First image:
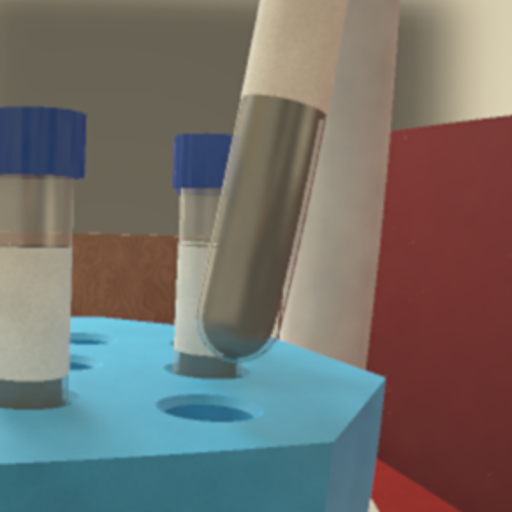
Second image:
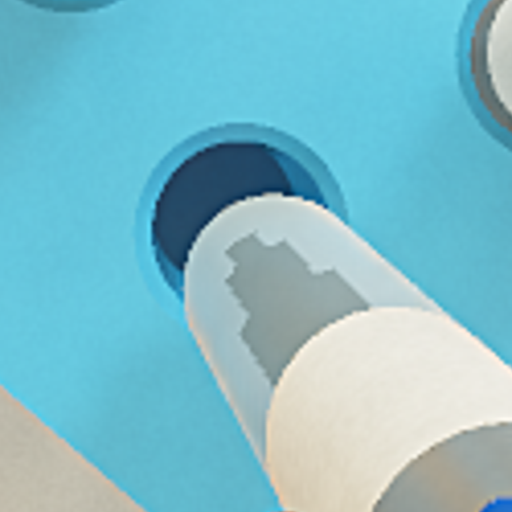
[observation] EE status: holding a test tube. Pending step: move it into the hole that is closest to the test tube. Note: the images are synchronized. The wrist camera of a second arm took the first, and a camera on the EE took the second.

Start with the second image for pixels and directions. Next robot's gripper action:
Tilt the test tube's rear end 6° left and 8° up in the image, pivoting on its leading end. Shift the test tube 1.4 mm left and 3.3 mm up in the image. Then guide it straight in.
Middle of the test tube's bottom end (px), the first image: [229, 360]
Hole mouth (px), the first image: [209, 407]
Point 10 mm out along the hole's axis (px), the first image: [212, 363]
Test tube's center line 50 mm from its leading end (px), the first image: [277, 138]
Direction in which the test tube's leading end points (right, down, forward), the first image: [-0.20, 0.96, 0.17]
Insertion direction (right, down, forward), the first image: [-0.03, 0.98, 0.19]
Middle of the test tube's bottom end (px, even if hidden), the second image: [260, 270]
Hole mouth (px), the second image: [242, 232]
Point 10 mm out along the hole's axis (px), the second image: [246, 238]
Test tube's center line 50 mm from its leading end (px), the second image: [369, 408]
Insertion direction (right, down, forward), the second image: [-0.01, 0.17, 0.99]
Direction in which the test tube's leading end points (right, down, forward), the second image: [-0.12, 0.04, 0.99]
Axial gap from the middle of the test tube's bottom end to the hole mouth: 11.0 mm
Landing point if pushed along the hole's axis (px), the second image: [254, 262]
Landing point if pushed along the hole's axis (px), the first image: [225, 408]
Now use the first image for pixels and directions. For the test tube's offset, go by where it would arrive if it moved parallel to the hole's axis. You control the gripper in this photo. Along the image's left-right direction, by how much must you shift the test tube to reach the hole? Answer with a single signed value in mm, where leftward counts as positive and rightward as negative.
+3.6 mm
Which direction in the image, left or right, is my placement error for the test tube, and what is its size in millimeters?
Right, 3.6 mm
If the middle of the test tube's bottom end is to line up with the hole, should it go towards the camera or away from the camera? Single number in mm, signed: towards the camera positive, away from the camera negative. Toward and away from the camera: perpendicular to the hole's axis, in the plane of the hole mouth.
-0.1
